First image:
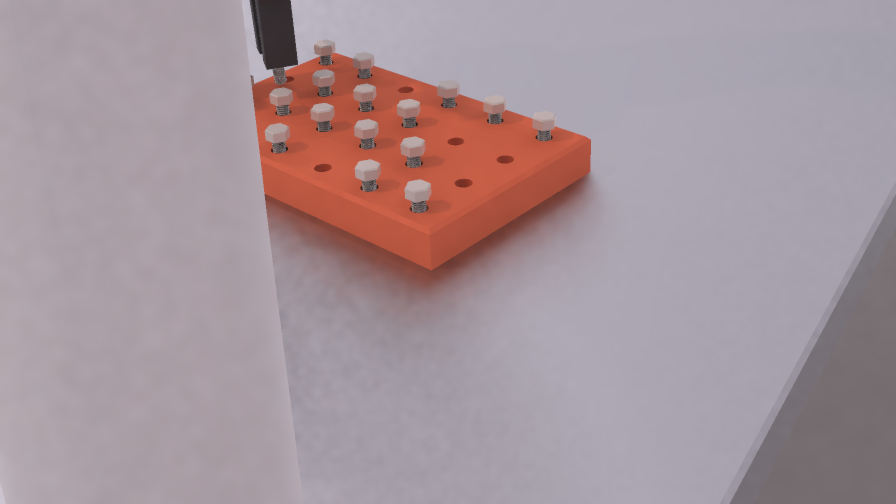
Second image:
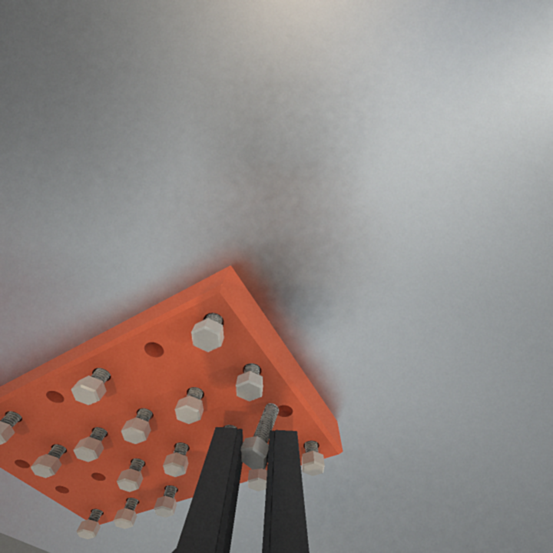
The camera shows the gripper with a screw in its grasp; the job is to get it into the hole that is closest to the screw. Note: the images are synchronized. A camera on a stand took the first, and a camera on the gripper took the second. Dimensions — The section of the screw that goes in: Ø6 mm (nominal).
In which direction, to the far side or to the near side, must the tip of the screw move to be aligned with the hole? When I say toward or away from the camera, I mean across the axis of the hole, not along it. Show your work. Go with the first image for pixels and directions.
The first image: tip at [280, 81], hole at [286, 79]
The second image: tip at [272, 408], hole at [284, 411]
Let g be the gap along the axis, d the offset away from the first image's camera, and s the offset to the right in the first image
s ≈ -2.8 mm
In the first image it looks -0.6 mm out along the axis: 0.92 g + 0.39 d = -0.6
In the second image it looks -5.0 mm across the axis (right is positive): 0.99 d - 0.17 s = -5.0
Solving: g = 1.7 mm, d = -5.5 mm
Answer: far side

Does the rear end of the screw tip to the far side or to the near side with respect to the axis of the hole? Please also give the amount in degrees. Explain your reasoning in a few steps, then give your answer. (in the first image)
Tip at [280, 81]
10 mm back along its center line: [277, 65]
If it were straight, that would be at [278, 62]
The difference has a component of 2.1 px to the near side
At about 0.79 px/mm, that's 2.1 / 0.79 = 2.7 mm
Its rear end leans asin(2.7 / 10) = 16° that way, so its tip points to the far side
Answer: near side, 16°

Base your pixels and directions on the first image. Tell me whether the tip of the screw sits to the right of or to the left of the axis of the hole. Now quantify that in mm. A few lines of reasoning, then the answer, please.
Tip at [280, 81], hole at [286, 79]
Gap along the axis ≈ 1.6 mm
Pushed straight in, it lands at [281, 84]
Its miss has a component of 5.8 px left
Scale that way ≈ 2.05 px/mm
Offset = 5.8 / 2.05 = 2.8 mm
Answer: left, 2.8 mm
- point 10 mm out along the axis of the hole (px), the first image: [284, 60]
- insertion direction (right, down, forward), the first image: [0.04, 0.85, 0.53]
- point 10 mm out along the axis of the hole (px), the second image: [284, 433]
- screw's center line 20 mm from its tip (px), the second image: [255, 451]
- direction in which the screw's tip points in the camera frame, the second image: [0.28, -0.32, 0.91]
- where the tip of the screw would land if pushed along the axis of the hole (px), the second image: [272, 405]

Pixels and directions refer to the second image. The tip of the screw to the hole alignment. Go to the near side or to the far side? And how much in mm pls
far side, 3.6 mm
